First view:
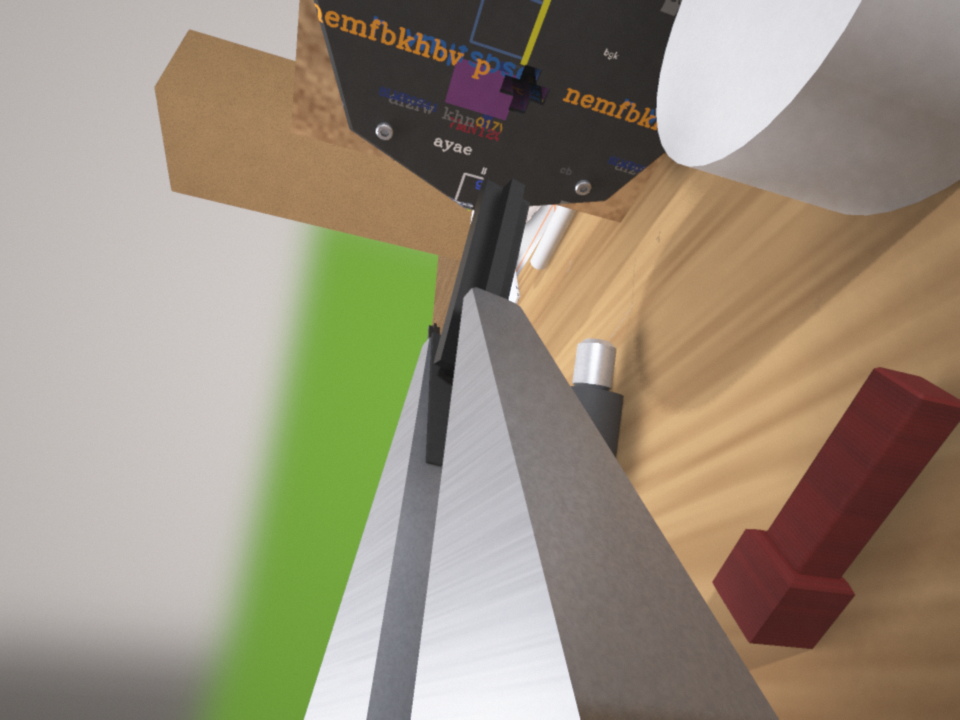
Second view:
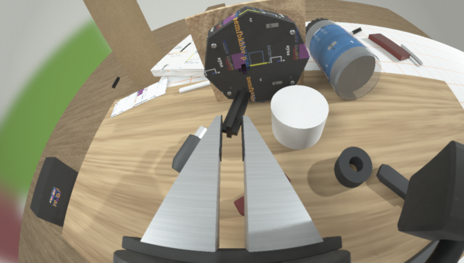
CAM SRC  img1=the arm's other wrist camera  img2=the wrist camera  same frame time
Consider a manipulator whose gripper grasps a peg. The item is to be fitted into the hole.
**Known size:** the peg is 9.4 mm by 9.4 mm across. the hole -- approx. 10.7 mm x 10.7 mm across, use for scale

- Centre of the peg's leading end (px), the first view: [505, 194]
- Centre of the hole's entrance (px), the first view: [524, 90]
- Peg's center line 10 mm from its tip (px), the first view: [494, 239]
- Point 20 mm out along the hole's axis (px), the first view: [529, 140]
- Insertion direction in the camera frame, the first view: [0.01, -0.79, 0.61]
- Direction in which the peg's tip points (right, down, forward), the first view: [0.22, -0.90, 0.38]
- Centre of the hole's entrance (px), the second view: [244, 69]
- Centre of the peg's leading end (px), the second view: [244, 92]
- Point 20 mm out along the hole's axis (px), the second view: [246, 82]
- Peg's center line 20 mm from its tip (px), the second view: [236, 112]
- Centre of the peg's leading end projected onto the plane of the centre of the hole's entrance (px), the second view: [240, 65]
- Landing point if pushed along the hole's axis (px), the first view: [501, 96]
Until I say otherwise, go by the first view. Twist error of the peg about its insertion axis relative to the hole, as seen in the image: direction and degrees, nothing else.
clockwise 13°
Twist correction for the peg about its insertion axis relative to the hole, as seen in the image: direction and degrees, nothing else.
counterclockwise 13°
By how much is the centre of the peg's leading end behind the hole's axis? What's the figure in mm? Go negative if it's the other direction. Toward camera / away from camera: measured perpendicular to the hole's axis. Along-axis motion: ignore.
+0.6
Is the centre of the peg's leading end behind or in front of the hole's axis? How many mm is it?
0.6 mm behind
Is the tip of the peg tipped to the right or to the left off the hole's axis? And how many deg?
14 deg right
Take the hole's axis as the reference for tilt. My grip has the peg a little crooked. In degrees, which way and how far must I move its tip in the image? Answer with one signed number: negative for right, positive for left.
14°
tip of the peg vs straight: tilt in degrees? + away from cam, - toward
-13°
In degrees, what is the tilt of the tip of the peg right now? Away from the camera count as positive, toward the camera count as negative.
-13°
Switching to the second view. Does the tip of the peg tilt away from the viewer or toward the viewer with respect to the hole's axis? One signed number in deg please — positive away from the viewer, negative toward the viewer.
+7
